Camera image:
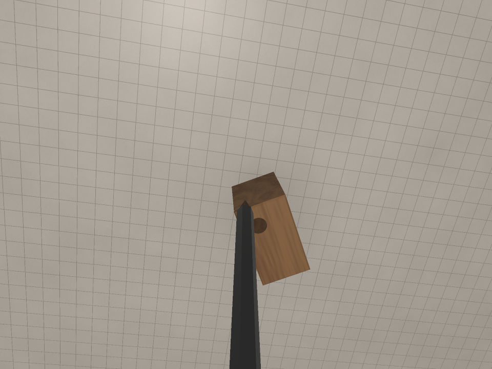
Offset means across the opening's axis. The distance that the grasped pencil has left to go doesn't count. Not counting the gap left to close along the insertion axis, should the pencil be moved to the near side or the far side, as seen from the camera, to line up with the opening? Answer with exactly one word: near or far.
far
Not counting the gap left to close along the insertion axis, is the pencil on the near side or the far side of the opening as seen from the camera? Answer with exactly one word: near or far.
near
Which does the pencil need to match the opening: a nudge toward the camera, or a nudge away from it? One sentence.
It needs a nudge away from the camera.
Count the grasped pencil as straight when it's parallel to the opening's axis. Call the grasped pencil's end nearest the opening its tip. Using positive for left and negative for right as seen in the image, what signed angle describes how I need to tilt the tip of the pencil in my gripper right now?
4°
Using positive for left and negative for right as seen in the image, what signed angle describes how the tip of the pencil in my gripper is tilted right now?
-4°
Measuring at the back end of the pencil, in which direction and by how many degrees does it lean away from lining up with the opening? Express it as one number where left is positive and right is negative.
+4°
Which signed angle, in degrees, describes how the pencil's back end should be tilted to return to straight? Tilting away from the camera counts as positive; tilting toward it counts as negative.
-3°
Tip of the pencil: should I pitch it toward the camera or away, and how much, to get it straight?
Away, 3°
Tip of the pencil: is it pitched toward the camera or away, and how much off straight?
Toward, 3°
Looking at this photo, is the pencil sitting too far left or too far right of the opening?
It's sitting too far left.
